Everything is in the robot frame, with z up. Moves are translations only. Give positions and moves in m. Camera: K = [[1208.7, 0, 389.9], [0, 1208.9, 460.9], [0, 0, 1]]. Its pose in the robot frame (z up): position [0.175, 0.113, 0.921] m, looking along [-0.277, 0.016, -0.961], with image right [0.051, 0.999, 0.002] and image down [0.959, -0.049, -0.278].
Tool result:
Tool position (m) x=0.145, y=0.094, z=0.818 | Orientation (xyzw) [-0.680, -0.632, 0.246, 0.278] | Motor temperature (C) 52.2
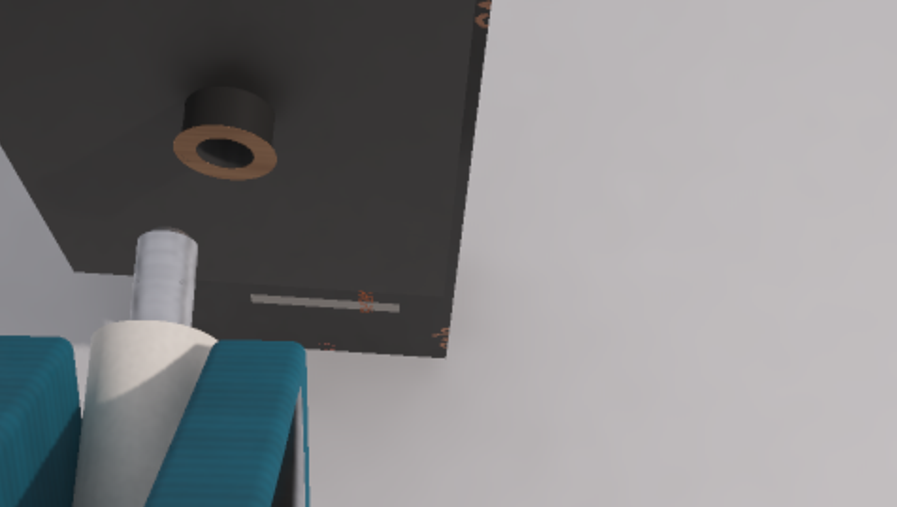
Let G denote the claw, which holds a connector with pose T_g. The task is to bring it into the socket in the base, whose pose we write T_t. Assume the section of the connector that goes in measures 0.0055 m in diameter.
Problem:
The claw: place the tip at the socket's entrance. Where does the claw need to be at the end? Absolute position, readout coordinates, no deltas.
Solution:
x=0.128, y=0.098, z=0.803
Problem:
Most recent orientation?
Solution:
[-0.680, -0.632, 0.246, 0.278]
